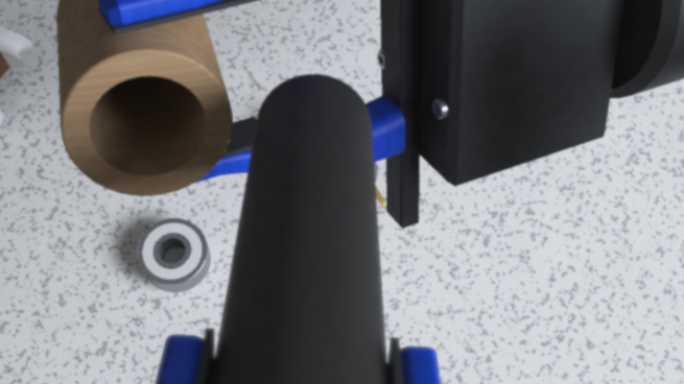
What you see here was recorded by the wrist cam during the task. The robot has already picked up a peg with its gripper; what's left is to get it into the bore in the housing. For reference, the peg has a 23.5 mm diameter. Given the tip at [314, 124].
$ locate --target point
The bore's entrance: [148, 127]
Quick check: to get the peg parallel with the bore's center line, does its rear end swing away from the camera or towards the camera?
away
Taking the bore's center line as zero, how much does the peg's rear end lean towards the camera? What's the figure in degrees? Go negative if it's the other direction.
10
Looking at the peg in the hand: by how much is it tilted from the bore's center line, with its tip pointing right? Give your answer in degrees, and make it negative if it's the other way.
12
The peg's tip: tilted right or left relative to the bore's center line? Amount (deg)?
right, 12°
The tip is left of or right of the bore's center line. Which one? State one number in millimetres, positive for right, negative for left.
32.9
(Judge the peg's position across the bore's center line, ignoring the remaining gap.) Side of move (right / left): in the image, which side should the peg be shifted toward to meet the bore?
Left
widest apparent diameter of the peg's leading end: 95 px
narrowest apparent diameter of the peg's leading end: 86 px
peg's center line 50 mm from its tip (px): [307, 250]
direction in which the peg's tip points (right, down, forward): [-0.01, -0.51, 0.86]
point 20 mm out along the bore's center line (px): [157, 180]
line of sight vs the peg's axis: 24°
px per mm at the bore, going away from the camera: 4.2
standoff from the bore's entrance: 9.9 mm
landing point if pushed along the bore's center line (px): [304, 100]
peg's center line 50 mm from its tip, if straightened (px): [378, 276]
